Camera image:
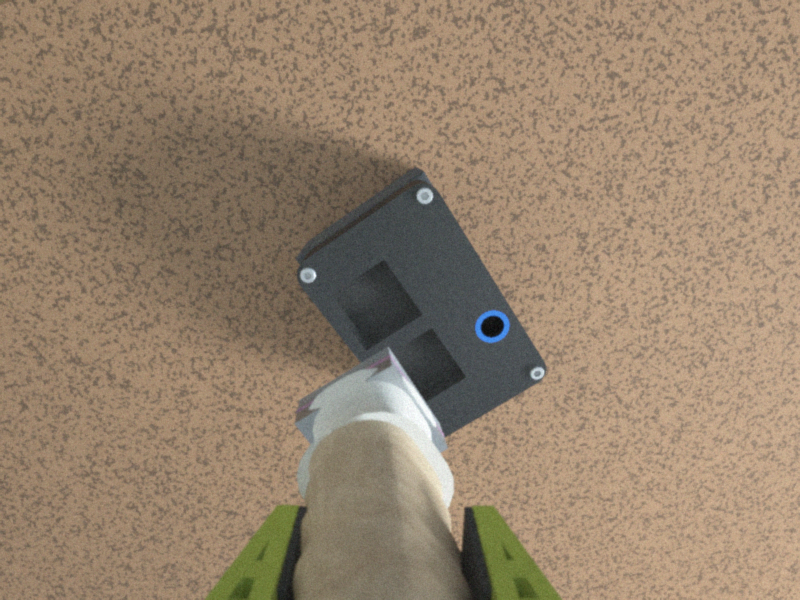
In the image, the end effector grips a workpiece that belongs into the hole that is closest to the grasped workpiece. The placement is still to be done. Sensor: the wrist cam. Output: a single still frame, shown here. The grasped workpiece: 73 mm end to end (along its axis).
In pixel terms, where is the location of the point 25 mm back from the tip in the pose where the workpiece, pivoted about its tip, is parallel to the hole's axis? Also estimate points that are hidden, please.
(370, 467)
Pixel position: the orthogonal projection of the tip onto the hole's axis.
(375, 385)
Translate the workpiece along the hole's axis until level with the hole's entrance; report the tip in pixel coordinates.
(372, 323)
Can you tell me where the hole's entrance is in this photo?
(375, 306)
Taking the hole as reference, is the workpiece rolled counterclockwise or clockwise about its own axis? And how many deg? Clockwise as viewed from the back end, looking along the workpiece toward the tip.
3° clockwise
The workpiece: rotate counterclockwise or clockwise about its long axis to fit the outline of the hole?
counterclockwise
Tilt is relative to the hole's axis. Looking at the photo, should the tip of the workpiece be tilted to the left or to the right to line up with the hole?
To the right.
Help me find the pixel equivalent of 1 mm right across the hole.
2.4
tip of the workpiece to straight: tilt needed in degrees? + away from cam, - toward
-2°
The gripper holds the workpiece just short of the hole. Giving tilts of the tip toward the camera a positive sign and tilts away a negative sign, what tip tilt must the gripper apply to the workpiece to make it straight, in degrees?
+2°
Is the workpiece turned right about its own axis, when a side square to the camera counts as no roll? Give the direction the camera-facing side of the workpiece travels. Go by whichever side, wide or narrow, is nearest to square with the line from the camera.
no
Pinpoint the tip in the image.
(371, 409)
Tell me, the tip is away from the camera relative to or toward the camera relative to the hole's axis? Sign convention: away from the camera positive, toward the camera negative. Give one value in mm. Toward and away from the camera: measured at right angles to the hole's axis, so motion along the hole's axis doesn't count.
+7.6
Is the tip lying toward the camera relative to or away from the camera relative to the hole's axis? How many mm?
7.6 mm away
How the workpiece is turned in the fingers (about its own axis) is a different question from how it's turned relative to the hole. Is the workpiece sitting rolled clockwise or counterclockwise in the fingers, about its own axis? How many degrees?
32° counterclockwise
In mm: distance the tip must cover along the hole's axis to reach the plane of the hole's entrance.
66.3 mm
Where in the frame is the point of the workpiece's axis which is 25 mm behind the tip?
(375, 464)
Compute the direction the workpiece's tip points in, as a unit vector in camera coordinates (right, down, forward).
[-0.10, -0.28, 0.95]
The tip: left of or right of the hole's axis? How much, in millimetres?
1.2 mm left
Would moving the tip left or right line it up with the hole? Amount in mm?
1.2 mm right
